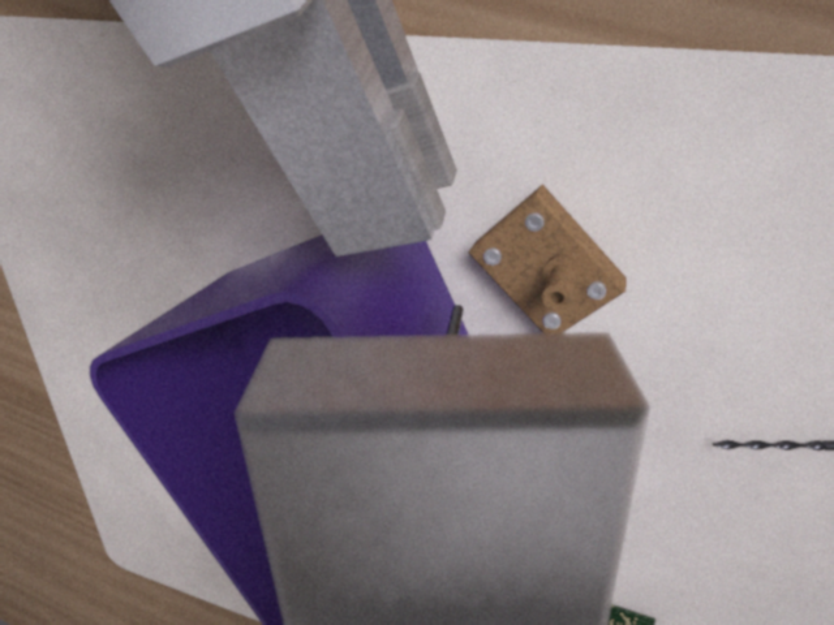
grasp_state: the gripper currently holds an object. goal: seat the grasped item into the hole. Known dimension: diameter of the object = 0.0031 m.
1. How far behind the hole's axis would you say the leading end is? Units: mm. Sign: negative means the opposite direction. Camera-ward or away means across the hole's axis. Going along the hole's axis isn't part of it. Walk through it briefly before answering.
Leading end at (458, 309), hole at (556, 298)
Gap along the axis ≈ 4.4 mm
Pushed straight in, it lands at (462, 302)
Its miss has a component of 41.6 px away from the viewer
Scale that way ≈ 3.35 px/mm
Offset = 41.6 / 3.35 = 12.4 mm
So: 12.4

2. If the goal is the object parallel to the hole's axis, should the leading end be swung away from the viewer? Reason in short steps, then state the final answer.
Leading end at (458, 309)
10 mm back along its center line: (454, 325)
If it were straight, that would be at (447, 327)
The difference has a component of 4.3 px toward the viewer
At about 3.35 px/mm, that's 4.3 / 3.35 = 1.3 mm
Its rear end leans asin(1.3 / 10) = 7° that way, so its leading end points away from the viewer
So: No

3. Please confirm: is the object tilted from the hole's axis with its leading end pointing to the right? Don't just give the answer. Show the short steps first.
Leading end at (458, 309)
10 mm back along its center line: (454, 325)
If it were straight, that would be at (447, 327)
The difference has a component of 5.8 px to the right
At about 3.99 px/mm, that's 5.8 / 3.99 = 1.5 mm
Its rear end leans asin(1.5 / 10) = 9° that way, so its leading end points to the left
So: No
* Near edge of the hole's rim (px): (559, 292)
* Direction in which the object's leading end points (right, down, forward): [0.16, -0.40, 0.90]
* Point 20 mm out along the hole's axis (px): (545, 336)
